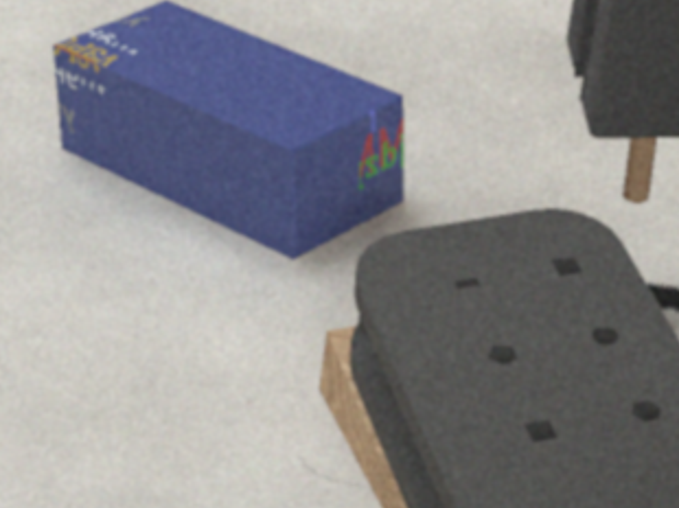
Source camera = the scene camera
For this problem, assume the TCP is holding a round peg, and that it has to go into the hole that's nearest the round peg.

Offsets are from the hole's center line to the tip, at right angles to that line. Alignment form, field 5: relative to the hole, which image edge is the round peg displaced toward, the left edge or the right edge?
Right edge

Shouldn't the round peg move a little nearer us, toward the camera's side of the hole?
No

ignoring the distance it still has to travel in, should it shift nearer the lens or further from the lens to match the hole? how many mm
further from the lens, 3 mm

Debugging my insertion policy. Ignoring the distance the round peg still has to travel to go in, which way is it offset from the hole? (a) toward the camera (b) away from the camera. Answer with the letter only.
a
